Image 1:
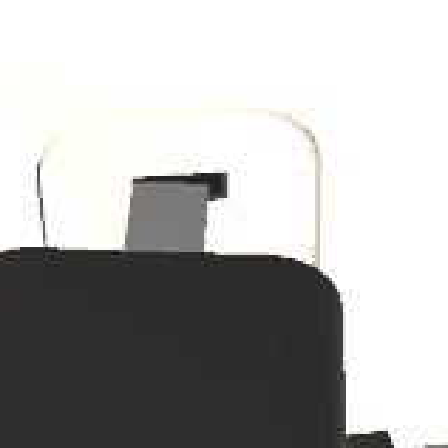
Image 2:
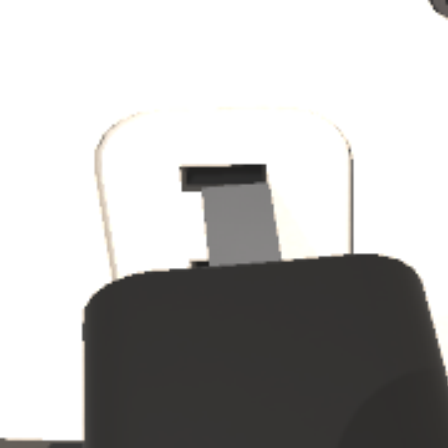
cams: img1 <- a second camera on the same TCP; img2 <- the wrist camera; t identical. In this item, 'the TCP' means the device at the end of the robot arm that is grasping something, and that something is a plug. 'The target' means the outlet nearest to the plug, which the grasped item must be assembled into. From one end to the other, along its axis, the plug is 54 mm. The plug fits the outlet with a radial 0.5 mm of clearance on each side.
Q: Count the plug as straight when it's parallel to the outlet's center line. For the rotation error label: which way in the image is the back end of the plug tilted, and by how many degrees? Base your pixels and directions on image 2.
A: Right, 6°

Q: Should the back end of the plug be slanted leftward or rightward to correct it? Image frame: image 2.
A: It should be slanted leftward.

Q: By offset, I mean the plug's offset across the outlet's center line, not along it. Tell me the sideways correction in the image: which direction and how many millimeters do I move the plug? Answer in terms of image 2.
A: Left, 0.9 mm
